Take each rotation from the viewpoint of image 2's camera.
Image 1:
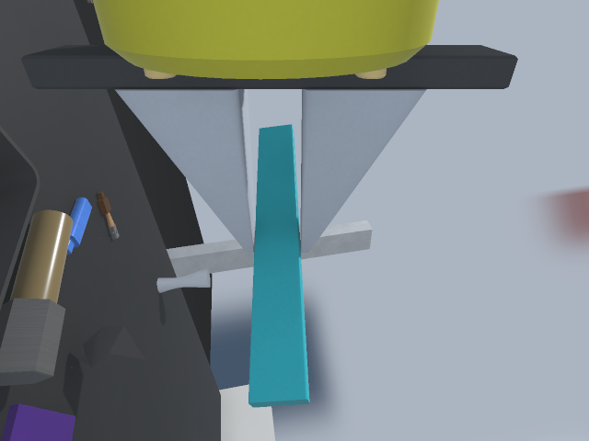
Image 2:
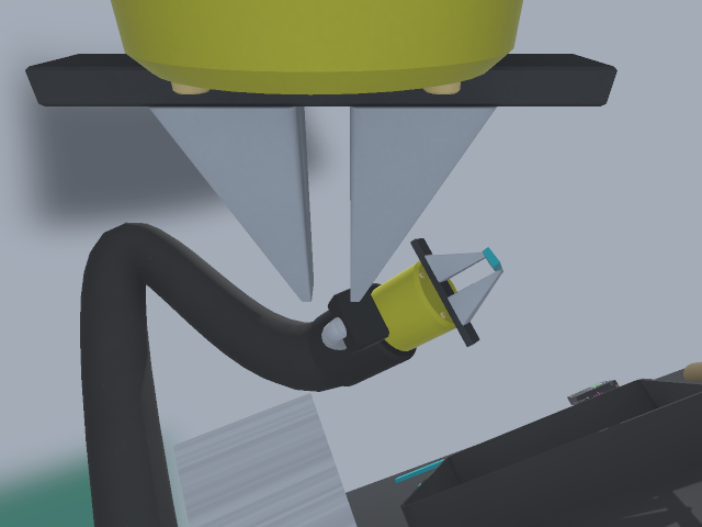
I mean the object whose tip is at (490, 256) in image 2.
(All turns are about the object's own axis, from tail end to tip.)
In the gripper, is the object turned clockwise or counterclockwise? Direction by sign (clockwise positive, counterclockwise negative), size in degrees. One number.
-7
